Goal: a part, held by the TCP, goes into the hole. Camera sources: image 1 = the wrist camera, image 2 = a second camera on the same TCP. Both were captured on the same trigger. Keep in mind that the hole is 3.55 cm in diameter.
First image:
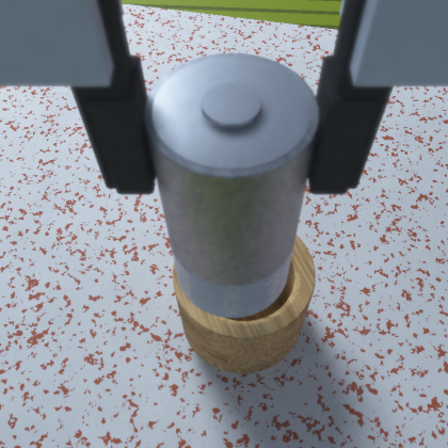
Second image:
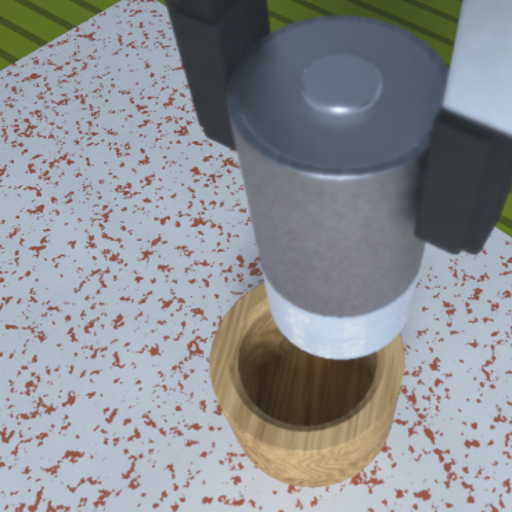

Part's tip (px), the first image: (232, 267)
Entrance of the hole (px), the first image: (243, 271)
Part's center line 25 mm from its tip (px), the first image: (232, 218)
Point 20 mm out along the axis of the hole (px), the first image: (245, 240)
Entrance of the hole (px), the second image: (307, 354)
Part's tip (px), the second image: (340, 293)
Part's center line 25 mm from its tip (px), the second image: (340, 230)
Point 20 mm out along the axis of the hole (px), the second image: (303, 318)
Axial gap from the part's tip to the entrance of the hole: 20.4 mm
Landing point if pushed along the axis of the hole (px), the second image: (340, 331)
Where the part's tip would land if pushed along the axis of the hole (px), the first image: (232, 297)
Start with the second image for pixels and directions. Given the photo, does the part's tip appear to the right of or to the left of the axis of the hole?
Right
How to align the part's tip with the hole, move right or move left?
Left
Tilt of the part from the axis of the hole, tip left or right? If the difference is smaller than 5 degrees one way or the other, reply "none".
none
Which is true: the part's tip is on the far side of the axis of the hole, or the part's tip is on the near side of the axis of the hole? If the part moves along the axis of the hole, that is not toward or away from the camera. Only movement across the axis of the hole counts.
Far side
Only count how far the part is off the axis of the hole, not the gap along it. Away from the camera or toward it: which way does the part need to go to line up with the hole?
toward
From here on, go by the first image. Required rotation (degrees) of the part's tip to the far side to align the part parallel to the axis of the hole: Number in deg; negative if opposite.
0
